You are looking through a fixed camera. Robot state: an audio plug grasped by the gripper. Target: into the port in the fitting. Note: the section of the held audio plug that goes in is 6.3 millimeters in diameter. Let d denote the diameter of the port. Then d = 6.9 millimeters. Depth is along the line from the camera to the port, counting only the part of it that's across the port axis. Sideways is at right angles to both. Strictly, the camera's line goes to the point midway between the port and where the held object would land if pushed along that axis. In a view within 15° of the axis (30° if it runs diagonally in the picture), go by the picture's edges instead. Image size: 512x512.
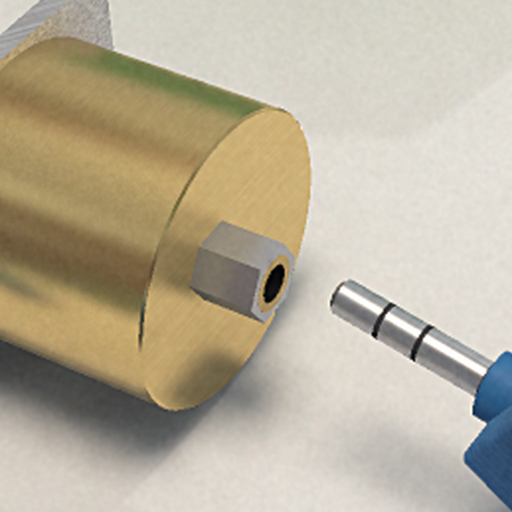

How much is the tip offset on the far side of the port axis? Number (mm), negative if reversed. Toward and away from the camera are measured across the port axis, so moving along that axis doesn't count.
-2.4
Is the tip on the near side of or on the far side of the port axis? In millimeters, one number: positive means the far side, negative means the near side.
-2.4
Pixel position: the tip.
(337, 293)
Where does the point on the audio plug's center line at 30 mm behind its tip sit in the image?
(491, 383)
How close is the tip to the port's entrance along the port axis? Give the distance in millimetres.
12.6 mm
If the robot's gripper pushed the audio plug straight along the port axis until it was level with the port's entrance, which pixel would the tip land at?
(273, 269)
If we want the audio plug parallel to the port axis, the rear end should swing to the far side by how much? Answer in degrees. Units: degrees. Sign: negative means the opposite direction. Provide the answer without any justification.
-4.4
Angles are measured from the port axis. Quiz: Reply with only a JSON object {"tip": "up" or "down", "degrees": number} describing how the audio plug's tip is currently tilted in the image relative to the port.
{"tip": "up", "degrees": 8.8}
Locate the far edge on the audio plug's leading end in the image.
(341, 295)
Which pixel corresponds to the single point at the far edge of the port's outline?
(281, 286)
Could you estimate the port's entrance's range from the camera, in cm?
36.0 cm
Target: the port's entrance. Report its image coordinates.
(273, 283)
